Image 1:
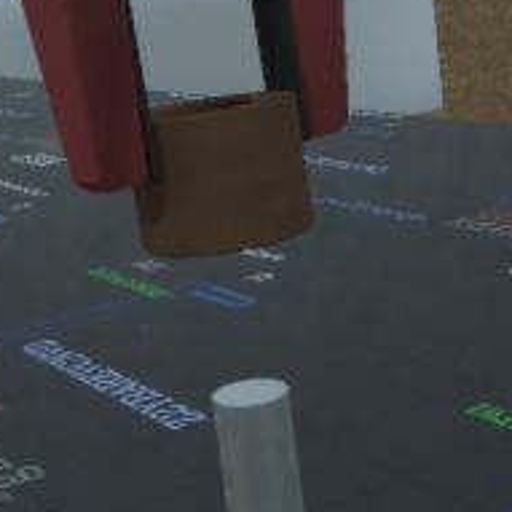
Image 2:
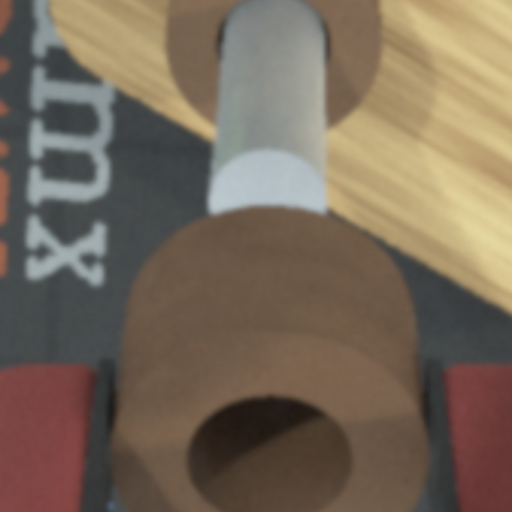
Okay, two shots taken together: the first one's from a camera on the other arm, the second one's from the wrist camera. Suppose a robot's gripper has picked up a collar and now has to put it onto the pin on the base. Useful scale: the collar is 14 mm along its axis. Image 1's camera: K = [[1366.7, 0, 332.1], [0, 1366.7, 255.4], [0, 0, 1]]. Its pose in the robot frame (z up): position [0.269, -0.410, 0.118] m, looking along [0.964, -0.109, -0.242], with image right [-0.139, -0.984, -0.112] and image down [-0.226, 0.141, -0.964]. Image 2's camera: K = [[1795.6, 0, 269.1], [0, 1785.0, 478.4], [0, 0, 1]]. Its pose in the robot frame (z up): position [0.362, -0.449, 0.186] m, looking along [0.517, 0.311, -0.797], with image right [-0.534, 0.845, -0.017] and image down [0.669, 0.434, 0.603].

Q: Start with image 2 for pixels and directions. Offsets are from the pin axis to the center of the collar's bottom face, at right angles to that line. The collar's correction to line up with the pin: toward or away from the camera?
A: Away
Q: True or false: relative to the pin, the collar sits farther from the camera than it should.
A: False
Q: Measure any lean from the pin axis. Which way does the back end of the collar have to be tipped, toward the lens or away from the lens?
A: Toward the lens
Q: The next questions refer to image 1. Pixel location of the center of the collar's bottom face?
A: (229, 235)
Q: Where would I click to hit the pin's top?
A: (250, 392)
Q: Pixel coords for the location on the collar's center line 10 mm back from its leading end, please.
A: (214, 147)
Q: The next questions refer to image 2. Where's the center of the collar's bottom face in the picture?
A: (269, 327)
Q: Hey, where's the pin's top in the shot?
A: (267, 202)
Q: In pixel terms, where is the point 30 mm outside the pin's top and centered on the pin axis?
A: (259, 434)
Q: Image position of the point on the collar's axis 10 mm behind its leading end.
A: (269, 417)
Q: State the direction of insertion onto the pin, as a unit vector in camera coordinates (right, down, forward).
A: [0.02, -0.60, 0.80]
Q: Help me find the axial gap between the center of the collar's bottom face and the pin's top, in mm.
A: 18.8 mm
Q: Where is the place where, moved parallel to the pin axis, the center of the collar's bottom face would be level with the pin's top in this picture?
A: (273, 193)
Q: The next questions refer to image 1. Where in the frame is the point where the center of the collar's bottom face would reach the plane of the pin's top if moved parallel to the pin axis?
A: (251, 394)
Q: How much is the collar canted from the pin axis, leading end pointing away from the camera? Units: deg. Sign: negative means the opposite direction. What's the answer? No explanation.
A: -1
